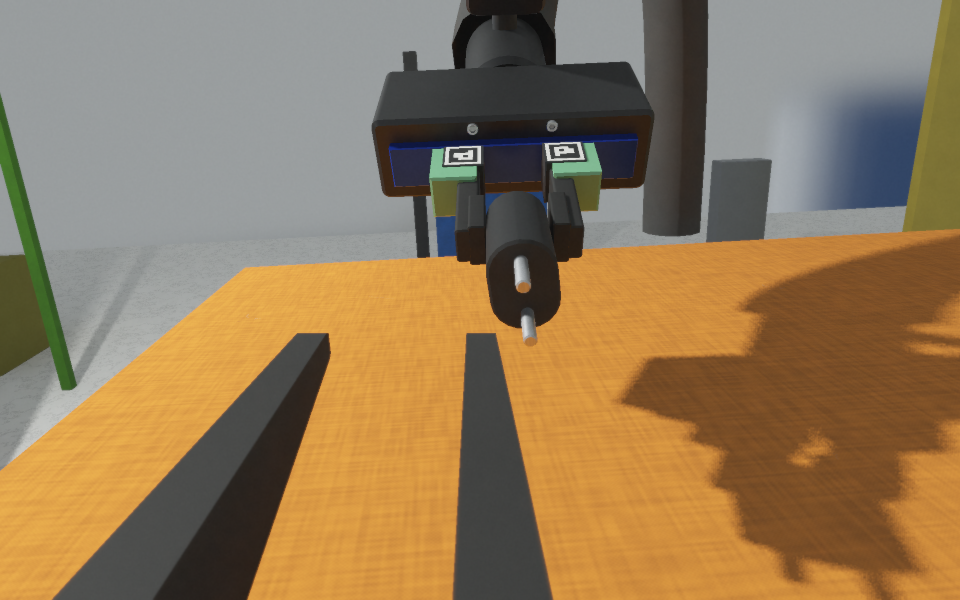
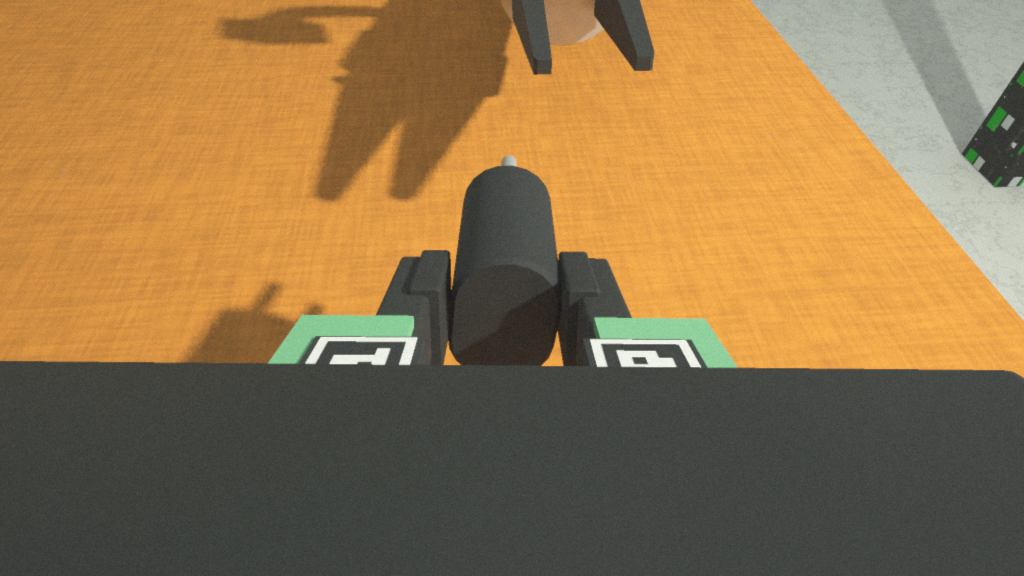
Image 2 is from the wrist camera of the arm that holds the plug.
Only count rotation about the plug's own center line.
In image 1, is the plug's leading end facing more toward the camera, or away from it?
Toward
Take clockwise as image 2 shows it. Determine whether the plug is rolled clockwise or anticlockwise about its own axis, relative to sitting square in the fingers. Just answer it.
Clockwise
